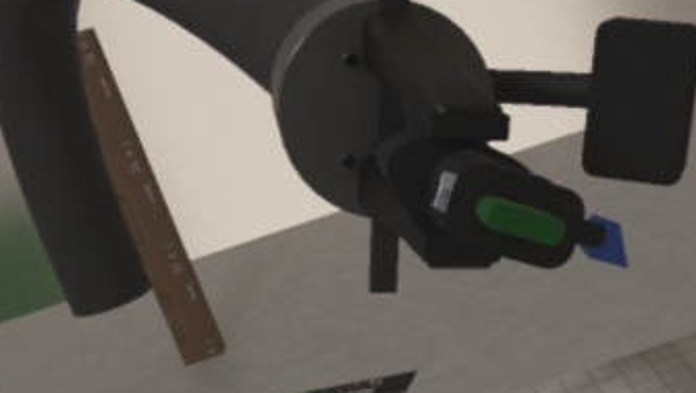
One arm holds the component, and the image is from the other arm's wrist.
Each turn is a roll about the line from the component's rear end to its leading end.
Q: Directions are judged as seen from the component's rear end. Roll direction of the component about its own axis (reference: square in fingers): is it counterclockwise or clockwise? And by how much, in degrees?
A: 14.6° counterclockwise

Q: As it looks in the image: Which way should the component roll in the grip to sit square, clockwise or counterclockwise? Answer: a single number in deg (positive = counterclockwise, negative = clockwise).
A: 14.6

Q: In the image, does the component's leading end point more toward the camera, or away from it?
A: toward
